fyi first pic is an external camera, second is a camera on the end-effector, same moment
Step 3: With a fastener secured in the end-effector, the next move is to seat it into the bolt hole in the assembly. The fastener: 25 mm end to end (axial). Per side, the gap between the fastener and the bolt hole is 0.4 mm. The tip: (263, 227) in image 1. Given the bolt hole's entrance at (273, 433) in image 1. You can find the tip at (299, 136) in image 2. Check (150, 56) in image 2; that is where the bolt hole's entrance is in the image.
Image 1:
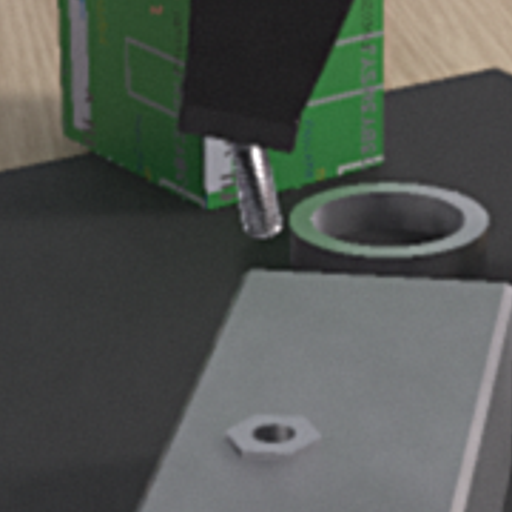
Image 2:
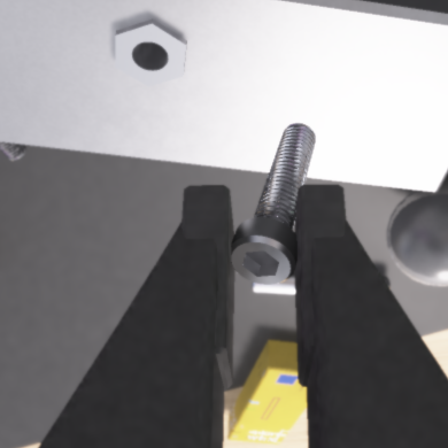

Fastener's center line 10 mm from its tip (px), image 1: (252, 166)
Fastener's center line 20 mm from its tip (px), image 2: (269, 235)
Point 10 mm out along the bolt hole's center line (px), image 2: (142, 97)
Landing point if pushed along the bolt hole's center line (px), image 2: (295, 51)
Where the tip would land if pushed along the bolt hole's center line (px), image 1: (264, 360)
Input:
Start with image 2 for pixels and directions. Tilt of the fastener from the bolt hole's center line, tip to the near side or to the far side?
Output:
Far side
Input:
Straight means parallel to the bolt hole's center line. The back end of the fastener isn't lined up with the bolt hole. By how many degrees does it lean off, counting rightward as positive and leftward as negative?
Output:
-13°
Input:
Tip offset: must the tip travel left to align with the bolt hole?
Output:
Yes
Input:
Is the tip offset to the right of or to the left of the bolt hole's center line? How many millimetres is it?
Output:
Right, 23 mm
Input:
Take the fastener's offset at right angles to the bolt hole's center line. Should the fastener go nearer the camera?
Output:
No
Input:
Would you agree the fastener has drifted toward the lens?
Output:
Yes
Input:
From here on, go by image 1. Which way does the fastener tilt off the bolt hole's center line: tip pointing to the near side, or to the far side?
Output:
Far side
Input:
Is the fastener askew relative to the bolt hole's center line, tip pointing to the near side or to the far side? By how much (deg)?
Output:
Far side, 13°
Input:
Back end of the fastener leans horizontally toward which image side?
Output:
Left
